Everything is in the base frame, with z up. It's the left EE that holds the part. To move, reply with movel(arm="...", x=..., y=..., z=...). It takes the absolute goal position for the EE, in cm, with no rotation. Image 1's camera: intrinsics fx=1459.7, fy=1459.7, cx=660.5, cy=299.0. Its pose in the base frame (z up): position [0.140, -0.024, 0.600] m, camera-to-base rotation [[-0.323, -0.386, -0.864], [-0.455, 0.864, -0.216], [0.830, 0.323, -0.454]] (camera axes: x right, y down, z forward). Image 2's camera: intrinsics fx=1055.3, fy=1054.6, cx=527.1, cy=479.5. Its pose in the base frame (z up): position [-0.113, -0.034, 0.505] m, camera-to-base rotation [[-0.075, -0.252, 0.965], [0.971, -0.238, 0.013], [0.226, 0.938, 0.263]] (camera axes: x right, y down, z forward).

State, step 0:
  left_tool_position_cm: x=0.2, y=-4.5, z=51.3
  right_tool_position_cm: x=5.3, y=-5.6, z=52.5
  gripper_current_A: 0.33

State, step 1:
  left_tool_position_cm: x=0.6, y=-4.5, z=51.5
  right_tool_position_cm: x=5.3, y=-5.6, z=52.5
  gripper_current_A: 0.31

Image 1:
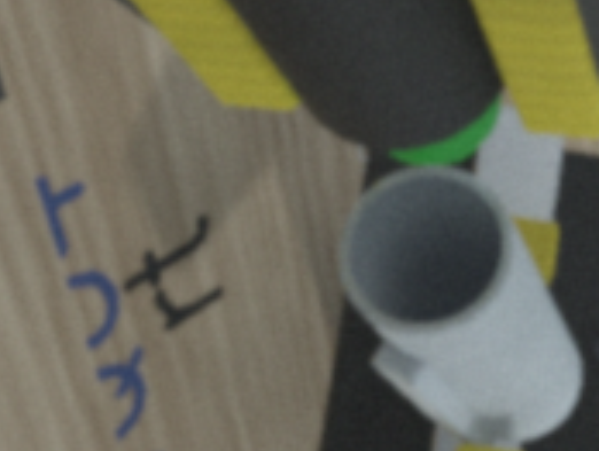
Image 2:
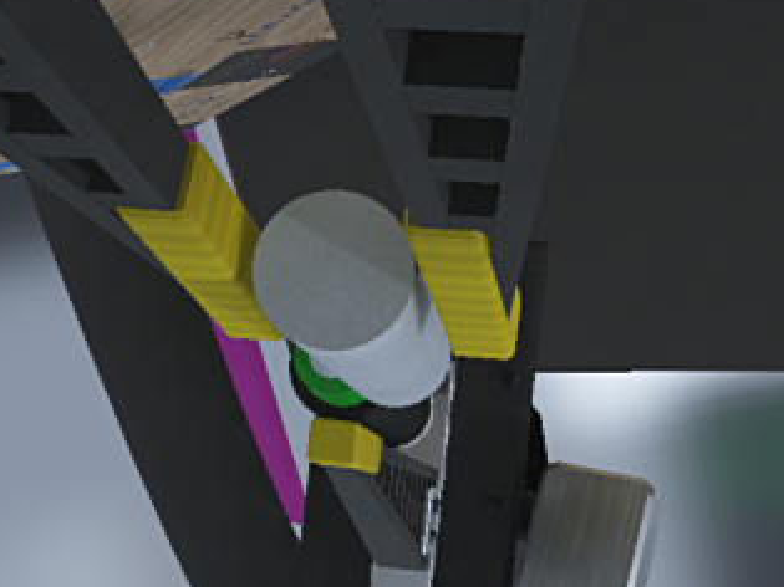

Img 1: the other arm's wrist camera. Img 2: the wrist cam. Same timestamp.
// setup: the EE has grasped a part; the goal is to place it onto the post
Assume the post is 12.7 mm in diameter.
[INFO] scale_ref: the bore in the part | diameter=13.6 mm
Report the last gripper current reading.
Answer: 0.31 A
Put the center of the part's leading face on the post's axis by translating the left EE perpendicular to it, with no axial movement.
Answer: movel(arm="left", x=0.7, y=-5.5, z=51.2)
